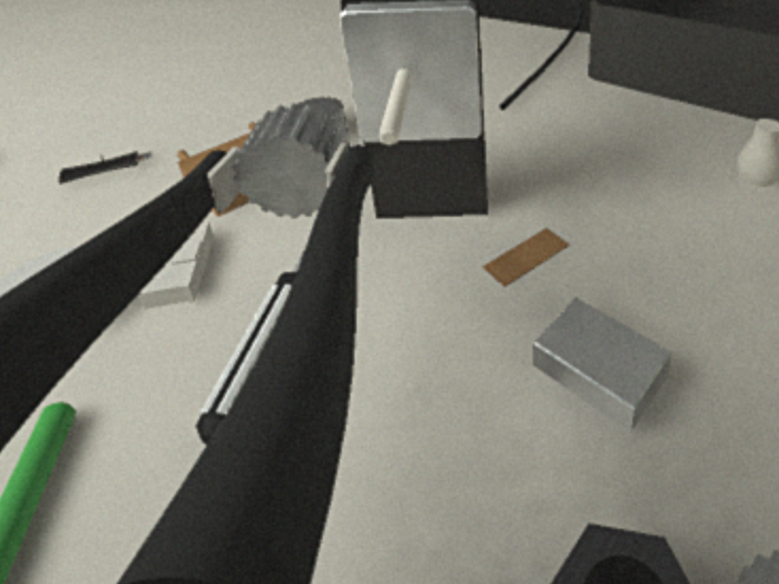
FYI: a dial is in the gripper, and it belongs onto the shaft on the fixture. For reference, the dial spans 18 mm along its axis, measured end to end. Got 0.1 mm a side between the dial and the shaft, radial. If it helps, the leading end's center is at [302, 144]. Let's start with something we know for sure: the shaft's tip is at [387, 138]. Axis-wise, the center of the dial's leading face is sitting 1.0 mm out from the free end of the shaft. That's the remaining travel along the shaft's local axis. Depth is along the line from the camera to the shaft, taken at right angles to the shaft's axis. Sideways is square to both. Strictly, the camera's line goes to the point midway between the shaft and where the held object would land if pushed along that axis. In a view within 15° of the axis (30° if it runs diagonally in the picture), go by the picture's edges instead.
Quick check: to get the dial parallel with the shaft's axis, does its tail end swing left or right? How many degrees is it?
0.8° left
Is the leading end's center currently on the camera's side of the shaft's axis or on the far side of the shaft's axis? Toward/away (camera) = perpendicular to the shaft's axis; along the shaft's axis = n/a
Far side
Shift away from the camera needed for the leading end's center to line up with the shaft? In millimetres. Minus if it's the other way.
-12.4
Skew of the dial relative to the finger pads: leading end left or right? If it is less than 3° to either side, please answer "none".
none
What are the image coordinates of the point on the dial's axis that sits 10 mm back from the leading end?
[293, 162]
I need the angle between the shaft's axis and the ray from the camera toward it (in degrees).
33.4
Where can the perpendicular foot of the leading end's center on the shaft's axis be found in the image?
[387, 140]
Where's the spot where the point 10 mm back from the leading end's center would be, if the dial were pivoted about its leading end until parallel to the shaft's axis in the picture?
[293, 161]
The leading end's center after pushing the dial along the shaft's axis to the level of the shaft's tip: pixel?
[303, 142]
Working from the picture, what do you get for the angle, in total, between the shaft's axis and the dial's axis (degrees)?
2.1
